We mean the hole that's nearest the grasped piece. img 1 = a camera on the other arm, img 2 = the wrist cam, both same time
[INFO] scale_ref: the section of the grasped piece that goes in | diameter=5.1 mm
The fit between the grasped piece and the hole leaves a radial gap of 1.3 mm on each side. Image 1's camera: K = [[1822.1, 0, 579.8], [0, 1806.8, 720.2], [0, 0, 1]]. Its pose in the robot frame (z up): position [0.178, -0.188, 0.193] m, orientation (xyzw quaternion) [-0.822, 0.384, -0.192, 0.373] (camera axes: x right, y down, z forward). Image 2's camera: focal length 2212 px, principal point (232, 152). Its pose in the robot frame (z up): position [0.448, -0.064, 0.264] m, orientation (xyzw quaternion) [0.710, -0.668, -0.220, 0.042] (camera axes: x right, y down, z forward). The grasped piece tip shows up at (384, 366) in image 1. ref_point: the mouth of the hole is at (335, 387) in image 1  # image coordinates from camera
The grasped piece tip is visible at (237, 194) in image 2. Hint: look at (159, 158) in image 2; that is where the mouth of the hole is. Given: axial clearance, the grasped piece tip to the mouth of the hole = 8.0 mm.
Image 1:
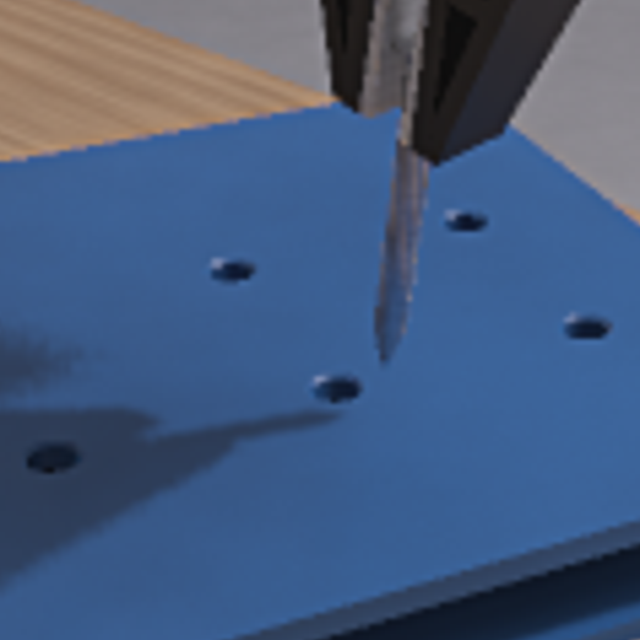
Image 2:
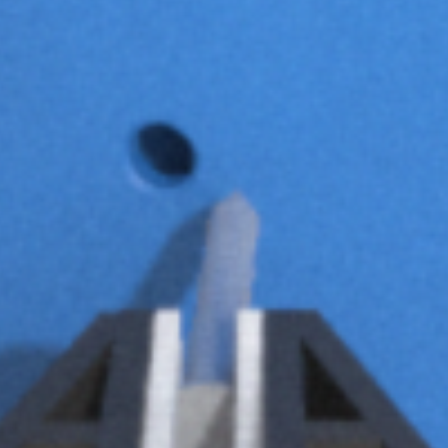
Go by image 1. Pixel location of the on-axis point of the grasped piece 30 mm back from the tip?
(407, 199)
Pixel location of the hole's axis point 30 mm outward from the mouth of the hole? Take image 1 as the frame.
(324, 212)
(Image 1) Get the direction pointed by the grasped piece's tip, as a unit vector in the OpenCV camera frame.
[-0.19, 0.66, 0.73]
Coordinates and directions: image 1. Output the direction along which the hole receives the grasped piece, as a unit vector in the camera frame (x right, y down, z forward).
[-0.03, 0.76, 0.65]
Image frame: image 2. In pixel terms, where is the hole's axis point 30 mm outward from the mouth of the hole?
(73, 266)
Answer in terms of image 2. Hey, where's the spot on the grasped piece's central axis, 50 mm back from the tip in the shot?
(207, 416)
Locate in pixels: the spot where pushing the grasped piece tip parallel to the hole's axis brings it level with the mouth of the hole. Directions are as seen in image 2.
(255, 167)
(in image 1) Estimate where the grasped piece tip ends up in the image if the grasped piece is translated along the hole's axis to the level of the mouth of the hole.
(386, 410)
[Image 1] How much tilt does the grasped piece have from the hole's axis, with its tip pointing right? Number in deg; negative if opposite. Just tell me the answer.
-8
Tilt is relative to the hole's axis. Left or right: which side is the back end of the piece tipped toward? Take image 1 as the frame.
Right
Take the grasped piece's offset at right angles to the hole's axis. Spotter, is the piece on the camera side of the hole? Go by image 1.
Yes
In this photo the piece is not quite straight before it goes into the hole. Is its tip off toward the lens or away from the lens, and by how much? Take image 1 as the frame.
Away from the lens, 9°
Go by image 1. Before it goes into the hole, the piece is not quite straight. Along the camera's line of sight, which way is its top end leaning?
Toward the camera
